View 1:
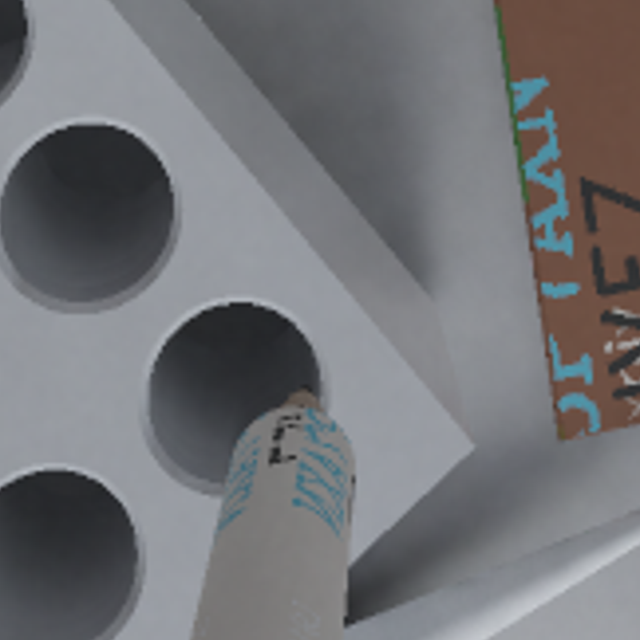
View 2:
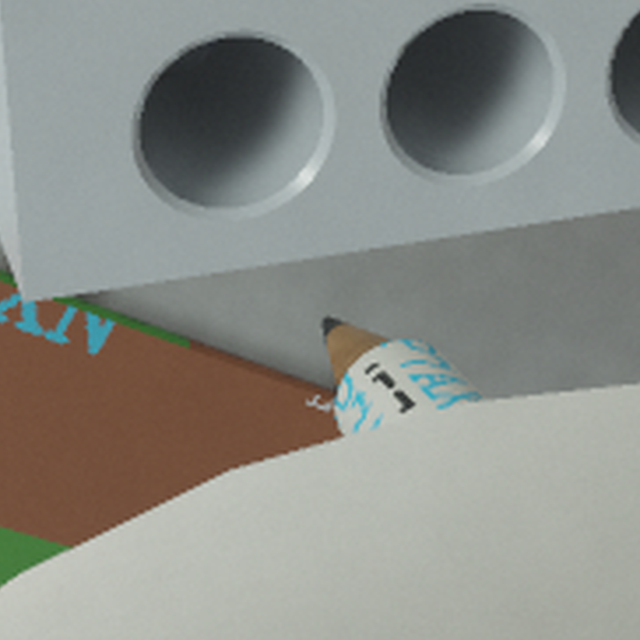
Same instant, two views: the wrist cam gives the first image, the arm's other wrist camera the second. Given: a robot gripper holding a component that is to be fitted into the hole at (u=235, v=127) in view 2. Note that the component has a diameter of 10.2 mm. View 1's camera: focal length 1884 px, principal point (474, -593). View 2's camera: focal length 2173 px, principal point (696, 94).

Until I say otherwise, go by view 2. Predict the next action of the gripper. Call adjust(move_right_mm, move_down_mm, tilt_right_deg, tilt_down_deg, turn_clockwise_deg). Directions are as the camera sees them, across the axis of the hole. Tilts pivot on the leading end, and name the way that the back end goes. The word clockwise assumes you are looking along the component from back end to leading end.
adjust(-1.9, -10.4, -3, 4, 0)
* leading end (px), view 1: (305, 390)
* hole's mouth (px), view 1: (234, 396)
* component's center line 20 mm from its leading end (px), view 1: (290, 489)
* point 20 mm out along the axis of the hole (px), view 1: (233, 483)
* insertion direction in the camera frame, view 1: [-0.12, 0.13, 0.99]
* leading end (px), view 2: (327, 322)
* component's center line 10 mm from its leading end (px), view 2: (366, 365)
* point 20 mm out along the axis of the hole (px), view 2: (292, 211)
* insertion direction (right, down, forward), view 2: [-0.42, -0.35, 0.84]
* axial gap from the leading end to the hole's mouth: 21.9 mm
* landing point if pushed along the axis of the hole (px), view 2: (263, 222)
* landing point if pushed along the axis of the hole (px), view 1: (299, 306)
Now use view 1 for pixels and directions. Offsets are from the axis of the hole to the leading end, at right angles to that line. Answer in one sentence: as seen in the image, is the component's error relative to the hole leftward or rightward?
Its error is rightward.
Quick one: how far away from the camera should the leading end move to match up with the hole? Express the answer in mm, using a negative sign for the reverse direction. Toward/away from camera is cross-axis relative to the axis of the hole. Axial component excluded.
8.2
